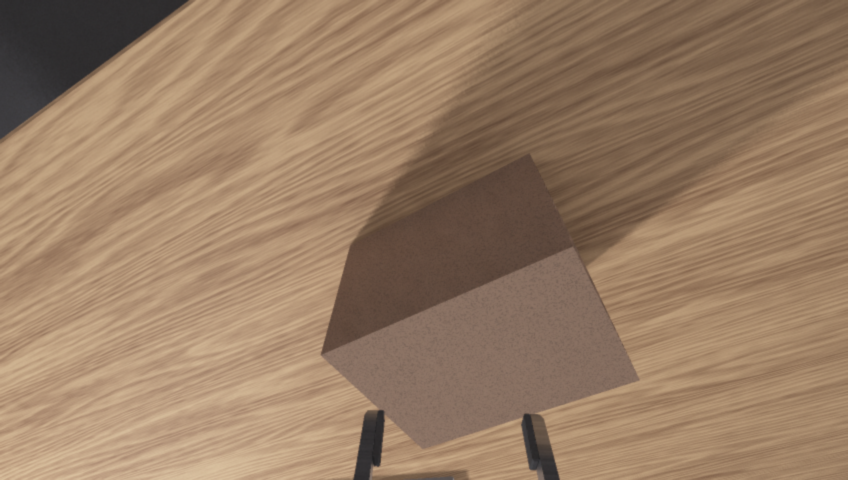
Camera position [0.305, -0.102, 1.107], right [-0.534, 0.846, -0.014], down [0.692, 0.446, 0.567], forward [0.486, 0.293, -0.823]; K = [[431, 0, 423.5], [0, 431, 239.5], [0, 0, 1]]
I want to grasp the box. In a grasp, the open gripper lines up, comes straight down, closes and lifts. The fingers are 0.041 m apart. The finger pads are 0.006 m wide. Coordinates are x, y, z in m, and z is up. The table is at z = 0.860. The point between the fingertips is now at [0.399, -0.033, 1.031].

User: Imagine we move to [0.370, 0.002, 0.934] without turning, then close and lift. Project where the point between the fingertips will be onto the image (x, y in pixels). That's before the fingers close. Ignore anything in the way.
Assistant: [542, 225]

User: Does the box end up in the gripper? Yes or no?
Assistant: No
